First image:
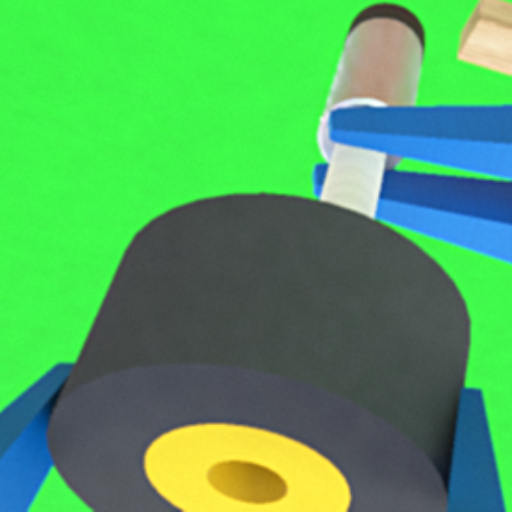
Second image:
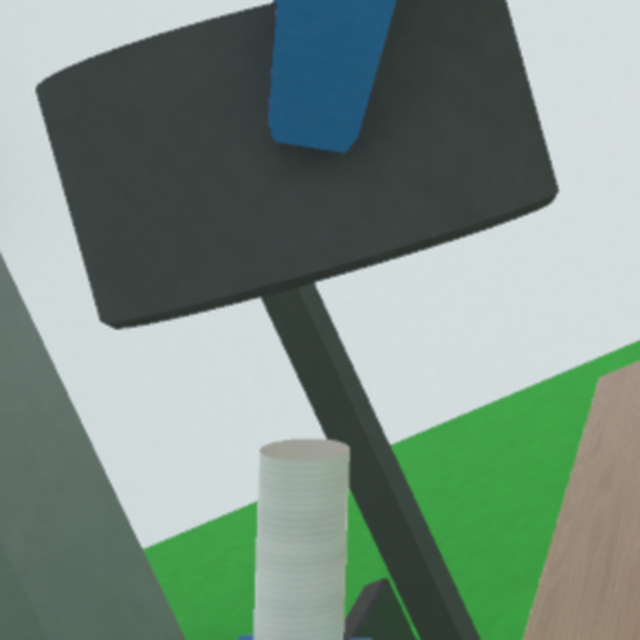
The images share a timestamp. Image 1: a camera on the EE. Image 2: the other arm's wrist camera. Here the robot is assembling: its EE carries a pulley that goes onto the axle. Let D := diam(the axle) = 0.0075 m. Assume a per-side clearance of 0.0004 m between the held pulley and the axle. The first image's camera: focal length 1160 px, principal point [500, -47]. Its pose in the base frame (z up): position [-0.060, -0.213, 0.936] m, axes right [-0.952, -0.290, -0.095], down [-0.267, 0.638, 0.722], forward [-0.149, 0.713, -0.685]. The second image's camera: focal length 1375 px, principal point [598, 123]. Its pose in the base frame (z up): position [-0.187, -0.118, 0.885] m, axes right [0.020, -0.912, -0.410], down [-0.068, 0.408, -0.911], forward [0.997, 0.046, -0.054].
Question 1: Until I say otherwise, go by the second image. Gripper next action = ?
Tilt the pulley's rear end 17° to the right and 4° nearer to the camera, pivoting on its leading end. Shift the pulley 0.0025 m to the left and 0.0026 m nearer to the camera. Then push it straight on.

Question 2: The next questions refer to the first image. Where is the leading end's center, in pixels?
[296, 307]

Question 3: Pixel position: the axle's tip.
[338, 245]

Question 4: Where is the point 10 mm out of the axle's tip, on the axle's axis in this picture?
[326, 295]

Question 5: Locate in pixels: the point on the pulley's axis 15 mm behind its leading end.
[262, 430]

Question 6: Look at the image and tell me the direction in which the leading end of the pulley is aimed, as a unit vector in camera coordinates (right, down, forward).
[0.10, -0.60, 0.79]

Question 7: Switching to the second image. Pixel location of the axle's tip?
[304, 449]

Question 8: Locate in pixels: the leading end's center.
[339, 261]

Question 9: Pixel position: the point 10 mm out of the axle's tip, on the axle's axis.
[308, 332]

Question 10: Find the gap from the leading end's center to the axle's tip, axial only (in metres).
0.0158 m

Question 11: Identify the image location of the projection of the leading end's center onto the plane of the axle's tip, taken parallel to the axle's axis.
[334, 441]

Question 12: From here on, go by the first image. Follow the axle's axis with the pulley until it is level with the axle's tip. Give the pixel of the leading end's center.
[318, 227]
